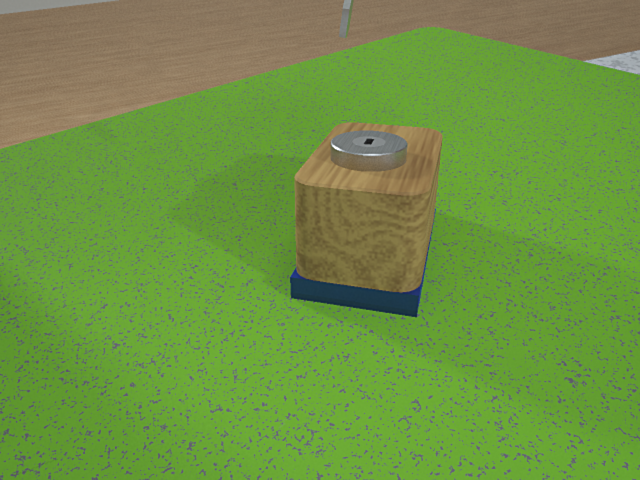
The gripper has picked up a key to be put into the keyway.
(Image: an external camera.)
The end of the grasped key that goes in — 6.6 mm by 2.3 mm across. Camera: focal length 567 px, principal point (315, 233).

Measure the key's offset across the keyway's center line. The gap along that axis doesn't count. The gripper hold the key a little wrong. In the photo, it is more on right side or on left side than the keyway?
Left side
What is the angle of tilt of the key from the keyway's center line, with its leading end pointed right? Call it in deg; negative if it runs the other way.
-8
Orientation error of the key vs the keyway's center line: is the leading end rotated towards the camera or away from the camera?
towards
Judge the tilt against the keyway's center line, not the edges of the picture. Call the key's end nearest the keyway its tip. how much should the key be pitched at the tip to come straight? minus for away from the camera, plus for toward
-9°
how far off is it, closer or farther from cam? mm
closer, 6.6 mm
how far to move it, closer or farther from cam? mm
farther, 6.6 mm
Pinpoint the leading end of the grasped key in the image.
(342, 37)
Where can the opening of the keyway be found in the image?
(369, 141)
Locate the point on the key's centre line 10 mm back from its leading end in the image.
(347, 6)
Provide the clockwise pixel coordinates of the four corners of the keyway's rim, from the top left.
(366, 138), (374, 139), (371, 144), (363, 144)
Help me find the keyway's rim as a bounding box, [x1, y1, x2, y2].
[363, 138, 374, 144]
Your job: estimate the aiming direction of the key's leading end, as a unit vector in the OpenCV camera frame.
[-0.15, 0.93, 0.33]
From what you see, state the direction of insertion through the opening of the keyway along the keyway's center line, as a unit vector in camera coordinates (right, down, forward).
[0.00, 0.89, 0.46]
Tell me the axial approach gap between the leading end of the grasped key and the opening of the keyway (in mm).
38.8
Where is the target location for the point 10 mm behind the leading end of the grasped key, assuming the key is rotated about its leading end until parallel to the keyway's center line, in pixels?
(343, 6)
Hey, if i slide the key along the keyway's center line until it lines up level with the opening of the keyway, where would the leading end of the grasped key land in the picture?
(340, 146)
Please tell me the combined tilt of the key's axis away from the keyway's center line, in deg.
12
